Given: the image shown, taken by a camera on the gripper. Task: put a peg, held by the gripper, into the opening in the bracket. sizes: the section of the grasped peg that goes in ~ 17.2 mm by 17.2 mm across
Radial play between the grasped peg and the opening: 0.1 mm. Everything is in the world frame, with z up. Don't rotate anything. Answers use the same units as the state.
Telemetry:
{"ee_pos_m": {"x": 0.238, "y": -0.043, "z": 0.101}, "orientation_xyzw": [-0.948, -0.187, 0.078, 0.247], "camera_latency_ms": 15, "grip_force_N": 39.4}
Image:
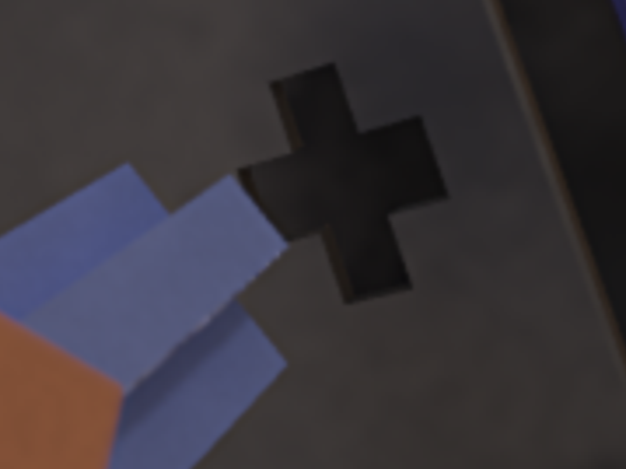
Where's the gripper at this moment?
{"x": 0.238, "y": -0.043, "z": 0.101}
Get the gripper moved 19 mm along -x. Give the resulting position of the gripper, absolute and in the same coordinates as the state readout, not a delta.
{"x": 0.219, "y": -0.043, "z": 0.101}
